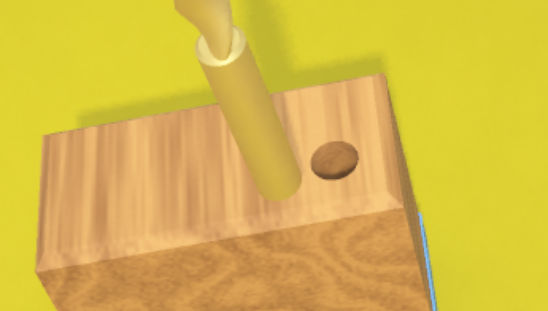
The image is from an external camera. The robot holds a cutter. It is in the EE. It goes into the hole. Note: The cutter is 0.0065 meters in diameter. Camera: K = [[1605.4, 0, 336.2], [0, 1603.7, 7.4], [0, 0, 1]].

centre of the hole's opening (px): (334,160)
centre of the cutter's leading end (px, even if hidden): (280,183)
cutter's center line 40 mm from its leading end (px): (204,8)
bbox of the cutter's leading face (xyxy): [262, 167, 298, 199]
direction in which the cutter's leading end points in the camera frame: [0.20, 0.61, 0.77]
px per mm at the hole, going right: 6.9
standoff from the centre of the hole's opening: 6 mm
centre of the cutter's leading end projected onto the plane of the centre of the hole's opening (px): (289,209)
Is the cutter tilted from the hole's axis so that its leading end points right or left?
right
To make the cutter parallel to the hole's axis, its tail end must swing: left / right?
right
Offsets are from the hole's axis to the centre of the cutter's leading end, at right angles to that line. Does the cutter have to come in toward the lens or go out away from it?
out
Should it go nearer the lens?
No
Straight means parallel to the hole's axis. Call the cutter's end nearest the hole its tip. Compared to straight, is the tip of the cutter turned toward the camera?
No
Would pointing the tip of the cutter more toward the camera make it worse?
No
